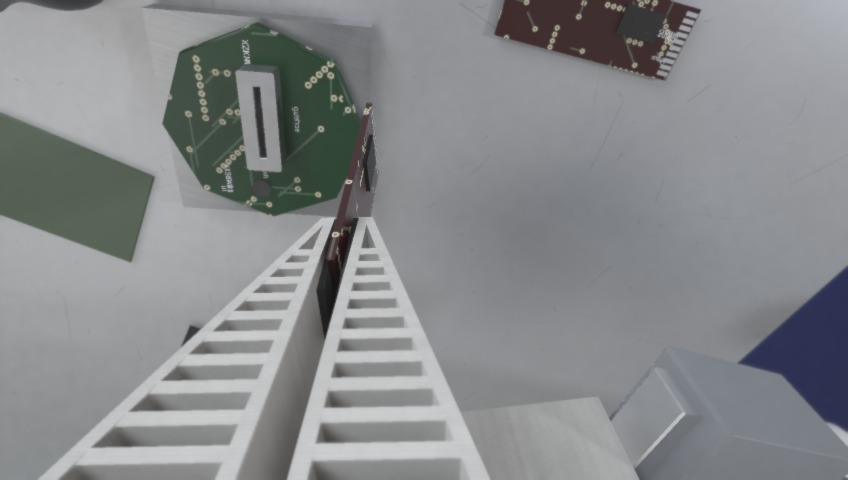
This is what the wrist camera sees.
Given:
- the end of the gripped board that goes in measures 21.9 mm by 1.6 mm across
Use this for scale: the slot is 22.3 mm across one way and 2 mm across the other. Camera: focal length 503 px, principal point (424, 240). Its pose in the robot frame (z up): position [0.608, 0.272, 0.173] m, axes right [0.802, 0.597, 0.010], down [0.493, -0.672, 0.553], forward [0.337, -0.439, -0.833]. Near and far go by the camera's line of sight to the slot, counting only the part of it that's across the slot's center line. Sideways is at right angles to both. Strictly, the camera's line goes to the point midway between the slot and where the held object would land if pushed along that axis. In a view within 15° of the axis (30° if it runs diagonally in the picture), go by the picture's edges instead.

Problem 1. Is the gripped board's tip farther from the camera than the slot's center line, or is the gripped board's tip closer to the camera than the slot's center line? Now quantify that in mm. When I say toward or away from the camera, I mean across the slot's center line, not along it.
closer, 18 mm

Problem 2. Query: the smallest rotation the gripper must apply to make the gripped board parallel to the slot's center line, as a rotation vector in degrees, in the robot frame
[-9, -3, 0]

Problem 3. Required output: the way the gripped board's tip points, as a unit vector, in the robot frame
[-0.06, 0.16, -0.99]

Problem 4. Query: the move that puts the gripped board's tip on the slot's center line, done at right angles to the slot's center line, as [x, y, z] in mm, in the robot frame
[-27.8, -21.5, 0.0]

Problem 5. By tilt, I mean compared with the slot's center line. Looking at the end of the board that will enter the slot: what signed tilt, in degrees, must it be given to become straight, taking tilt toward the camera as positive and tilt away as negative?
-10°

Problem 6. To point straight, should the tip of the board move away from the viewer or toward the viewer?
away

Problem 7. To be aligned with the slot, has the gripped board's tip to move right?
no

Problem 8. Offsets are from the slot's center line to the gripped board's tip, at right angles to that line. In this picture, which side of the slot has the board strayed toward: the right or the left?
It has strayed toward the right.

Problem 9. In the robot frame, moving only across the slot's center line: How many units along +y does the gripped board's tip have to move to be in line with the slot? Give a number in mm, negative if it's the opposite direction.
-21

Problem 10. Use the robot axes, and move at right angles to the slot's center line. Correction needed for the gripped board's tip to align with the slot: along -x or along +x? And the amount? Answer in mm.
-x, 28 mm

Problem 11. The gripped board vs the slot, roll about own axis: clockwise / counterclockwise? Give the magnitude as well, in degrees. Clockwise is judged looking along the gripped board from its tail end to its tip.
counterclockwise, 6 degrees

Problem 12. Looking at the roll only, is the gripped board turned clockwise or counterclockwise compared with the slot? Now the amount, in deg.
counterclockwise, 6 degrees
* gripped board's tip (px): (373, 138)
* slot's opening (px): (259, 124)
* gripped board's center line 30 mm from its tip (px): (358, 206)
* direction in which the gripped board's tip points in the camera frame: [0.04, -0.68, 0.73]
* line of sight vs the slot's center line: 26 degrees
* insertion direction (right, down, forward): [-0.01, -0.55, 0.83]

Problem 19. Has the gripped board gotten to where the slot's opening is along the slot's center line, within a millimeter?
no
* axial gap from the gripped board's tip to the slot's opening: 13 mm
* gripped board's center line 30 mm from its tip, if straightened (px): (363, 188)
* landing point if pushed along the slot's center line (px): (376, 121)
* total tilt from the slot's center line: 10 degrees
